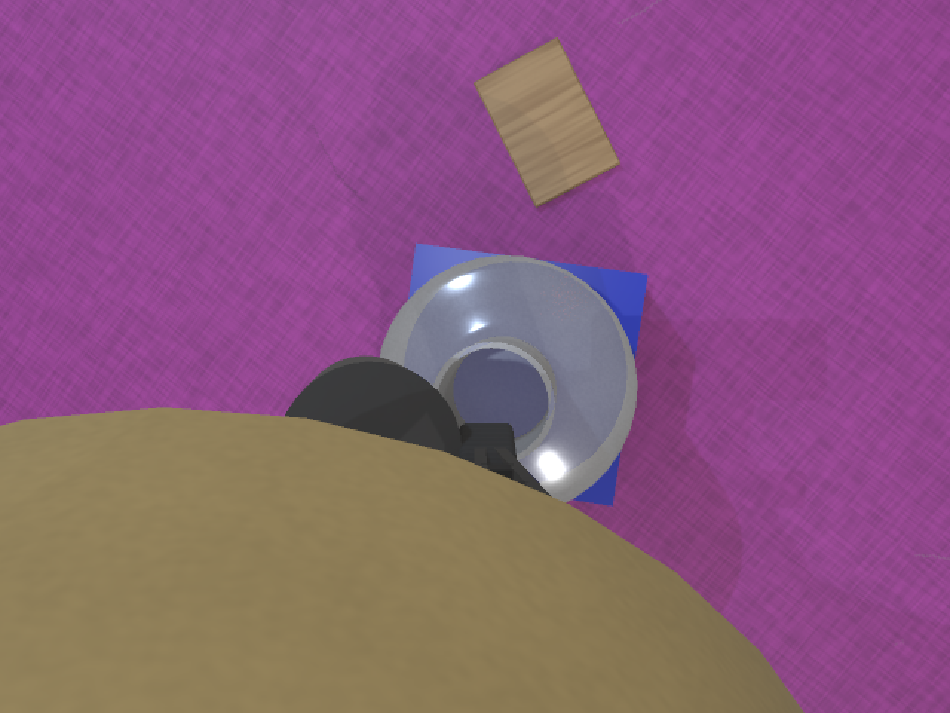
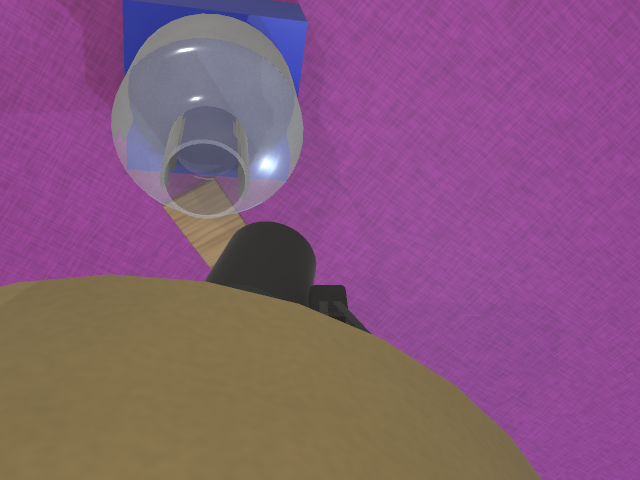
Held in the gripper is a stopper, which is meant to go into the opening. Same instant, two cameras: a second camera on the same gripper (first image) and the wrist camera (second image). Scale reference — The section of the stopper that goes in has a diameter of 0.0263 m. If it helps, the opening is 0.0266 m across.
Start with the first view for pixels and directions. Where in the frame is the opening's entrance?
[492, 404]
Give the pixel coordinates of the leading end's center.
[365, 422]
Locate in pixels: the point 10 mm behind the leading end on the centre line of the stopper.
[366, 431]
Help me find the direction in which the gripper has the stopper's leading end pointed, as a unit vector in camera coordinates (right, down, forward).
[-0.14, -0.07, 0.99]
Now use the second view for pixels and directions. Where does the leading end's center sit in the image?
[271, 261]
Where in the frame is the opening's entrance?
[205, 180]
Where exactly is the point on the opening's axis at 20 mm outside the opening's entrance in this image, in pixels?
[202, 210]
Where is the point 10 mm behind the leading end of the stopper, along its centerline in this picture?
[263, 282]
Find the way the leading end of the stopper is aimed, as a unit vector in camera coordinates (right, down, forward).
[0.14, -0.51, 0.85]
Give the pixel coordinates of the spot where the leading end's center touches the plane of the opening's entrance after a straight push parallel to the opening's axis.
[263, 182]
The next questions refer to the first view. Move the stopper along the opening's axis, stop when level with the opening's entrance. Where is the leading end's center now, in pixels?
[411, 394]
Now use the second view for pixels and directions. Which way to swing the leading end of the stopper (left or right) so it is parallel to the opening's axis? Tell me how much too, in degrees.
Left, 14.7°
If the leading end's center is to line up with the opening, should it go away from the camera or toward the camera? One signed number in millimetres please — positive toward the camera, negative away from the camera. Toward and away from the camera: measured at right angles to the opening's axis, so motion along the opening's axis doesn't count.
0.5
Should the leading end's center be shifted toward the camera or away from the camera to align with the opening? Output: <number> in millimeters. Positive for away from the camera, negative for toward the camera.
-0.5
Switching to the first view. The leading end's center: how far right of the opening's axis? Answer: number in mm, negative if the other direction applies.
-19.5
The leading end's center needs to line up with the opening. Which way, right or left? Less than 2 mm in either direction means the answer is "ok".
Right
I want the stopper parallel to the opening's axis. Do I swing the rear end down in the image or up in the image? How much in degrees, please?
Up, 0.9°
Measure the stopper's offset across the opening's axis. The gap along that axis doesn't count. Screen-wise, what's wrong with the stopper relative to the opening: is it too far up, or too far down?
It's too far up on the screen.
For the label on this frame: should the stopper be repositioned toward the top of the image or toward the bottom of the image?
Bottom
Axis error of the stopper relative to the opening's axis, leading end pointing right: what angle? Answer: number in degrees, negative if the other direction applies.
-14.7
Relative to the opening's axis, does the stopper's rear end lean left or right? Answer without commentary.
Right
